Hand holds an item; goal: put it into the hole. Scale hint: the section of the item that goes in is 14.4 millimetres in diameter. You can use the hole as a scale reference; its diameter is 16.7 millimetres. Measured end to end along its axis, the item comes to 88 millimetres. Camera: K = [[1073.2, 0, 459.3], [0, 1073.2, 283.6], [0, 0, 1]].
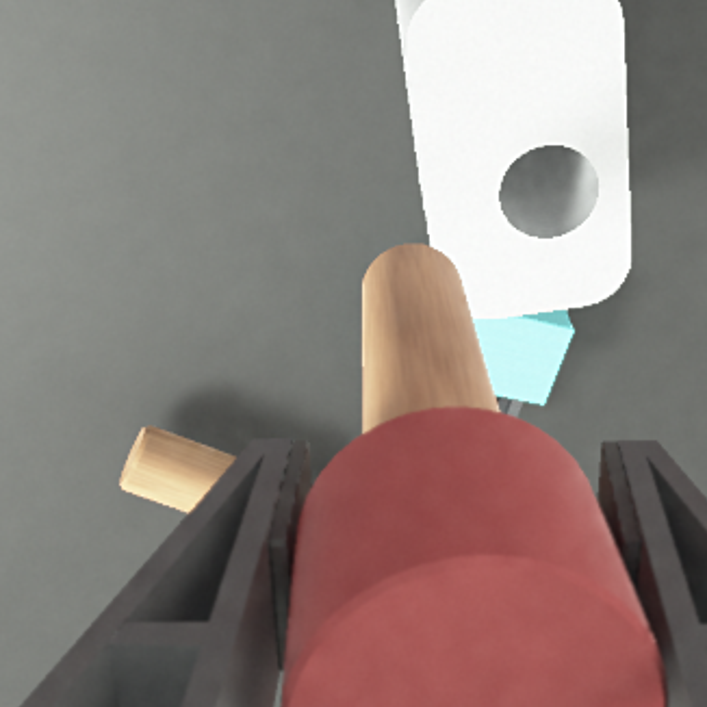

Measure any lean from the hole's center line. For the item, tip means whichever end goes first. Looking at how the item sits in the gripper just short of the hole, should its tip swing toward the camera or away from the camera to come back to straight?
Its tip should swing 9° toward the camera.

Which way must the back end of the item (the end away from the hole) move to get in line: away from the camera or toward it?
Away from the camera

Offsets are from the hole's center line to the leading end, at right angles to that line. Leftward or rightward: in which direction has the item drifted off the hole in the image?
Leftward

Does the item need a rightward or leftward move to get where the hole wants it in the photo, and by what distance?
Rightward, 24 mm

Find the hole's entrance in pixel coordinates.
[549, 192]

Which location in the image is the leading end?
[412, 289]

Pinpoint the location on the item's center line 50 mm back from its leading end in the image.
[436, 453]

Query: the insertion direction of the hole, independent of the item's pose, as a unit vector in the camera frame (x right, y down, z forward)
[-0.10, -0.47, 0.88]

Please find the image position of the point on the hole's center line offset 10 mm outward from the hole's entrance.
[560, 217]

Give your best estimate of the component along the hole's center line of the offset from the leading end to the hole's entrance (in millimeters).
25 mm

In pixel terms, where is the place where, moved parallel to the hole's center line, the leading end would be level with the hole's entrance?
[402, 217]

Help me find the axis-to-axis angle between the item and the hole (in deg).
9 degrees
